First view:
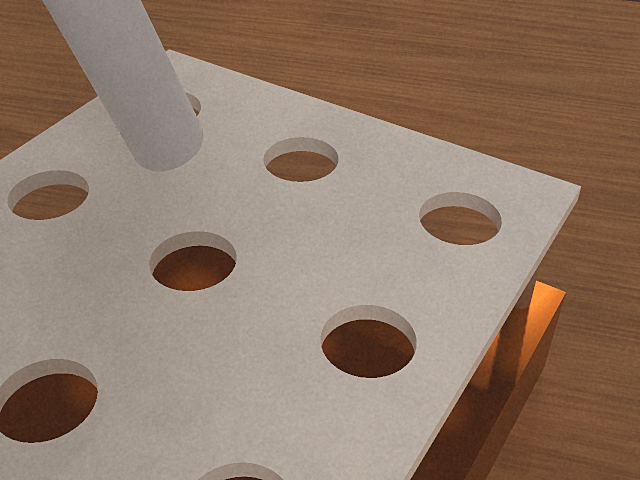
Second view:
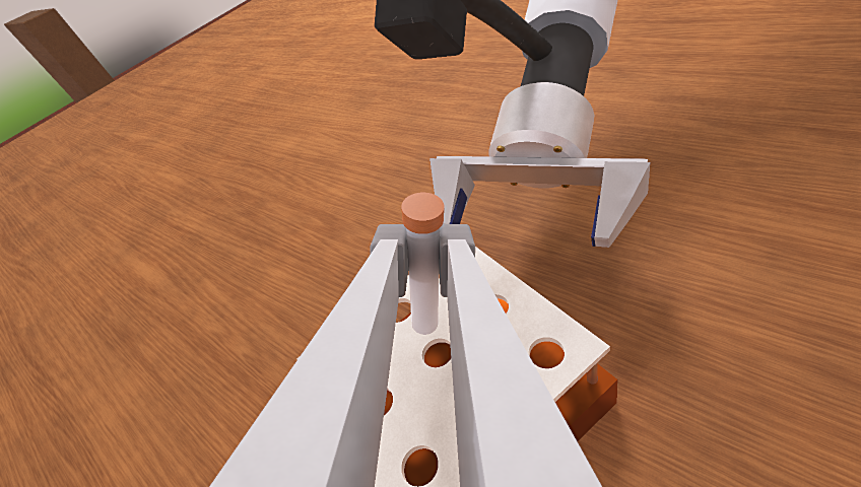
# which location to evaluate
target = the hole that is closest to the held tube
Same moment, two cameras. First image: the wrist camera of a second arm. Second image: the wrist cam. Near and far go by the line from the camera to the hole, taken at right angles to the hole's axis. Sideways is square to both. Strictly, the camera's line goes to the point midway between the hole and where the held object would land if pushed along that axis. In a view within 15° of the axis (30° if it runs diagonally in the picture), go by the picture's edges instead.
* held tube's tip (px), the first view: [171, 148]
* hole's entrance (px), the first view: [193, 260]
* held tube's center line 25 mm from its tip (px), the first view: [99, 12]
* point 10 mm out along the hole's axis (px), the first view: [187, 216]
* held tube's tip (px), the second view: [424, 324]
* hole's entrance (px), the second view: [437, 352]
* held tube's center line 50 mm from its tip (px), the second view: [423, 245]
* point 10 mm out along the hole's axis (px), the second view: [431, 341]
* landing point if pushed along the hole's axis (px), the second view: [439, 352]
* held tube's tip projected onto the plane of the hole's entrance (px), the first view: [188, 261]

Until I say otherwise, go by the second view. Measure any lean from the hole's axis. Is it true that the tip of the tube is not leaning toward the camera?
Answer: Yes

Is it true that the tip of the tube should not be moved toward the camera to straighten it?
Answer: No

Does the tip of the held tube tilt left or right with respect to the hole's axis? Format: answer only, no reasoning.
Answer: left

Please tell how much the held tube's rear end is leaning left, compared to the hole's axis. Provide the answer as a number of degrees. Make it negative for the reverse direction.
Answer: -14

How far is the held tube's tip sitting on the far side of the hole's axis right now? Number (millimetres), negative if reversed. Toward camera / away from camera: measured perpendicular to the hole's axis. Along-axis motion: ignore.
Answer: -0.4

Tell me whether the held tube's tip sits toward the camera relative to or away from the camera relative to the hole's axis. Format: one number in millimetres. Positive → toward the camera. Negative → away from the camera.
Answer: 0.4

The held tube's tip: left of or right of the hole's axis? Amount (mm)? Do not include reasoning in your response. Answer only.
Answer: right, 0.8 mm

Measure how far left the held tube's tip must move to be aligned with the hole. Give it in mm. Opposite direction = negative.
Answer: 0.8
